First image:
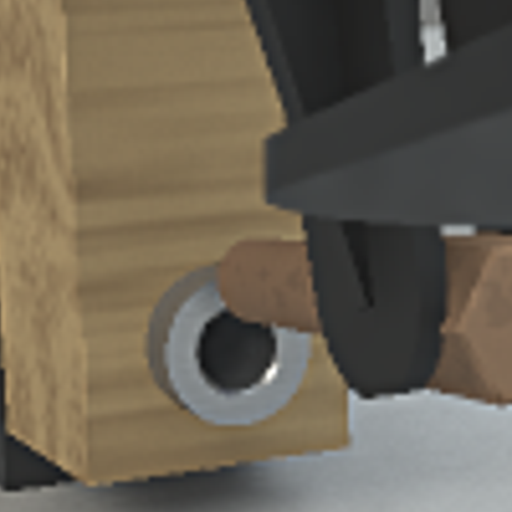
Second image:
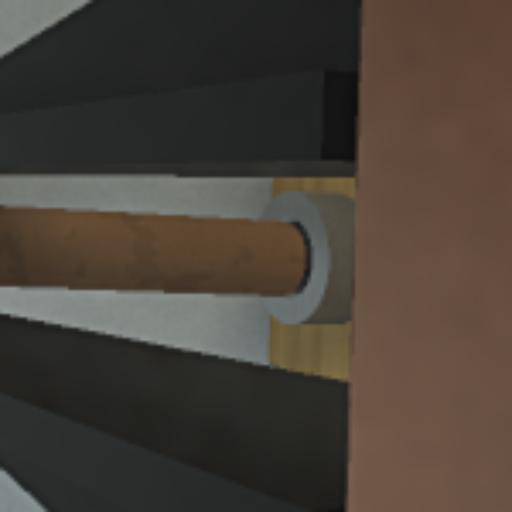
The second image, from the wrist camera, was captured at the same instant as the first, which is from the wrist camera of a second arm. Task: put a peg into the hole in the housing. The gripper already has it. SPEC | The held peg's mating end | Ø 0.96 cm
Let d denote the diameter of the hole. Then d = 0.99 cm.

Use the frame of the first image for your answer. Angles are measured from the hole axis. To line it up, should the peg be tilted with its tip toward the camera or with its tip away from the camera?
Tilt it 4° with its tip toward the camera.

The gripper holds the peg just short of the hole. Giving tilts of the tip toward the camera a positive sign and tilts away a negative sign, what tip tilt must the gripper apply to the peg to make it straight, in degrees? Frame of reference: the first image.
+4°

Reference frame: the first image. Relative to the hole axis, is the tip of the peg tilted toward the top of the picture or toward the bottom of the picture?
Down

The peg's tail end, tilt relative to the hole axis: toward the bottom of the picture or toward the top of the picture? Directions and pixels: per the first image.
Up

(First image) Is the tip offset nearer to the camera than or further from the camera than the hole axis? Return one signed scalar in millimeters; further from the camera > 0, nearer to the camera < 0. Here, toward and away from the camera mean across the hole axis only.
-4.5
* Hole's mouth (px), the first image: (239, 350)
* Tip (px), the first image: (257, 279)
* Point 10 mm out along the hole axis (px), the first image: (274, 365)
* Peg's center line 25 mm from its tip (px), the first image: (344, 293)
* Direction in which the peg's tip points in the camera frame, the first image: [-0.40, -0.15, 0.91]
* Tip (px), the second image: (280, 258)
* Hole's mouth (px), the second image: (288, 257)
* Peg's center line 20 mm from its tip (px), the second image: (137, 252)
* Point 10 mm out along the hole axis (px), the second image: (219, 257)
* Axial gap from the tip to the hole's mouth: 7.0 mm
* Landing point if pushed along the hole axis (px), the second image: (330, 259)
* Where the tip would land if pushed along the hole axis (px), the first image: (232, 270)
